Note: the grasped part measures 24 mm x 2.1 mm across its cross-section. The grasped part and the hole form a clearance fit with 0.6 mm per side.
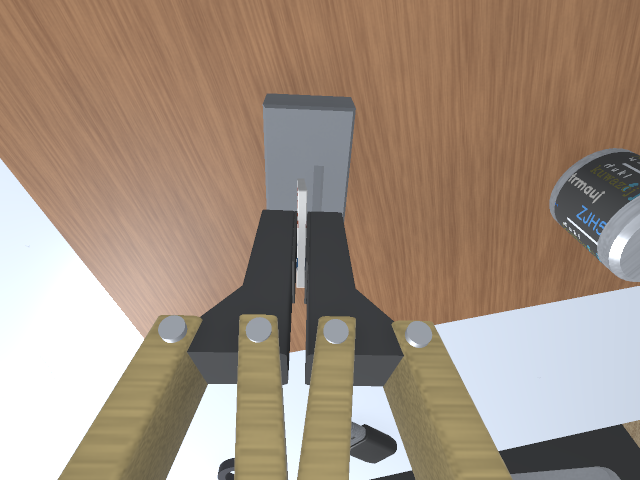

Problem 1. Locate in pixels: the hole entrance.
[317, 200]

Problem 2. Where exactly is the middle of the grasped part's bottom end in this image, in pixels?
[300, 215]

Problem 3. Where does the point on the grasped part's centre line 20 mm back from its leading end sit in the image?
[301, 229]

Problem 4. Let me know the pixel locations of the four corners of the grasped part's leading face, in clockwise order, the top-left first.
[297, 178], [304, 178], [302, 251], [296, 251]

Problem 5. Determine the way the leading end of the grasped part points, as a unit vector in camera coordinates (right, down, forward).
[-0.06, -0.25, 0.97]

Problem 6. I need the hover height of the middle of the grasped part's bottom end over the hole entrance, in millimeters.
8

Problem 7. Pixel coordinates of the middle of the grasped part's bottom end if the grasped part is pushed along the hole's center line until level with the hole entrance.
[300, 203]

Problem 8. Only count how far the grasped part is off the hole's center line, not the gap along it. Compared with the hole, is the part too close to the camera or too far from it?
Too far

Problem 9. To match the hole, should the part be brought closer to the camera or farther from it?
Closer

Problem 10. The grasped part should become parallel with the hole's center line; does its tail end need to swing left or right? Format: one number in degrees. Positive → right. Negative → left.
-2

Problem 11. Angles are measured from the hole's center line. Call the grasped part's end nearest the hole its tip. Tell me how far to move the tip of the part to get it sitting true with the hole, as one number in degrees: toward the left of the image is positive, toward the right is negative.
-2°

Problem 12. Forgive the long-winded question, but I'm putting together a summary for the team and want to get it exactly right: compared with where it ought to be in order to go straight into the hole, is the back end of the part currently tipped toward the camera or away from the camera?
Toward

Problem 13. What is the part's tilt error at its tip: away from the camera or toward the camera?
The tip is off by 20° away from the camera.

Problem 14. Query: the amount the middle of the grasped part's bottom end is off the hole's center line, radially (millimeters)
6
